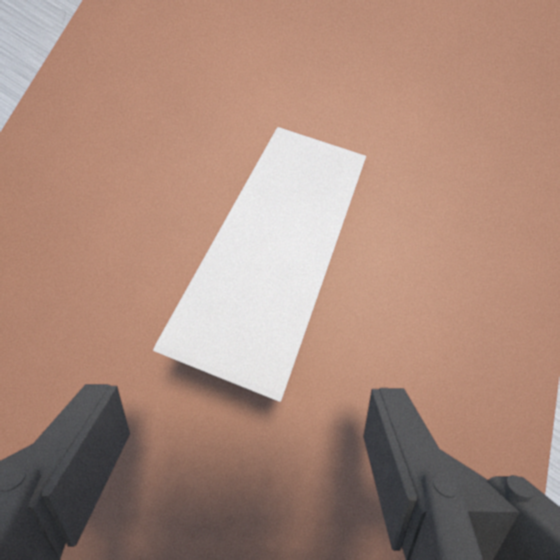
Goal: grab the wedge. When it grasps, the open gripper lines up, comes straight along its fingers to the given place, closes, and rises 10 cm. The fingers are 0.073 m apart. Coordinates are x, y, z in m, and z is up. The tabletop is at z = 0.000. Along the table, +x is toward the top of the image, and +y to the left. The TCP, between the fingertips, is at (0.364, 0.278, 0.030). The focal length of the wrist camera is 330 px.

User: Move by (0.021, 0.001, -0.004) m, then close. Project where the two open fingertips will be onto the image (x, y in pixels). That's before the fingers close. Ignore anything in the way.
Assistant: (133, 341) and (356, 344)

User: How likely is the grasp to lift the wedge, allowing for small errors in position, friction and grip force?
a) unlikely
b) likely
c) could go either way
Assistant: b

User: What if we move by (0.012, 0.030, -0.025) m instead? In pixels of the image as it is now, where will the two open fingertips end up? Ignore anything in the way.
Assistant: (78, 367) and (269, 369)

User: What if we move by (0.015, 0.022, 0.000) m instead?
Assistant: (59, 358) and (292, 361)

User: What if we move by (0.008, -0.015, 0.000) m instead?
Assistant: (175, 383) and (412, 386)

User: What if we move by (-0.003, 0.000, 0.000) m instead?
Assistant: (123, 421) and (367, 424)

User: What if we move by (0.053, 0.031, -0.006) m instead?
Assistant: (62, 249) and (266, 251)
